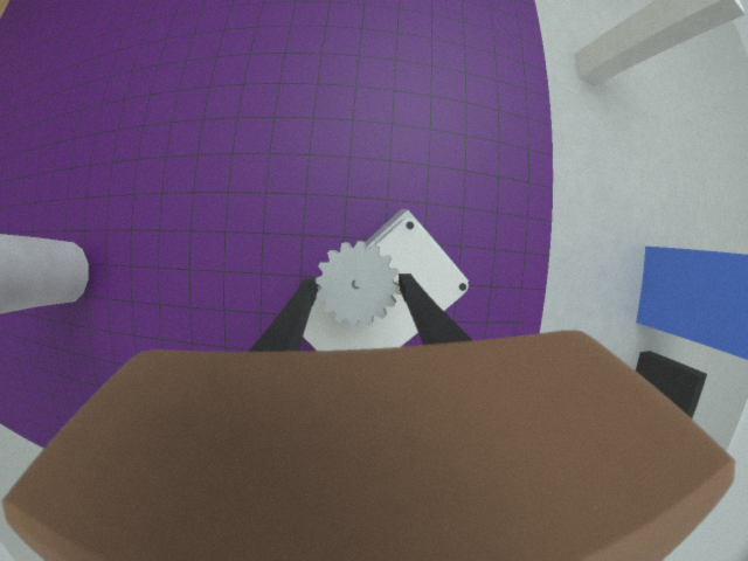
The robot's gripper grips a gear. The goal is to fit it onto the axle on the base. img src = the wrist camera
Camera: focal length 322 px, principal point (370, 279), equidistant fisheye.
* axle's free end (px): (399, 291)
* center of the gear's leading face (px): (359, 282)
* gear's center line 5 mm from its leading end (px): (357, 283)
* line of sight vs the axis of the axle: 16.0°
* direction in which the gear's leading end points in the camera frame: [0.14, -0.10, 0.99]
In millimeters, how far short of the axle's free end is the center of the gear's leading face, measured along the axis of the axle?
Can't tell exactly from this far: about 2 to 24 mm. A closer look would settle it.
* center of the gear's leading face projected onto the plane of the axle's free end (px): (360, 276)
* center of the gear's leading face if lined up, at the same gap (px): (401, 298)
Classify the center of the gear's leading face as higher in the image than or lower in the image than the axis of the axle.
higher
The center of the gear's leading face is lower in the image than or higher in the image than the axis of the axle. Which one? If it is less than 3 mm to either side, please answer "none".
higher
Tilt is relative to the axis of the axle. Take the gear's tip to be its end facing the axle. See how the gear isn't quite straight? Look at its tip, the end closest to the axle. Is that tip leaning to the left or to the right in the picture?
Right
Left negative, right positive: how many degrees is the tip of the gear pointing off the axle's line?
6.5°
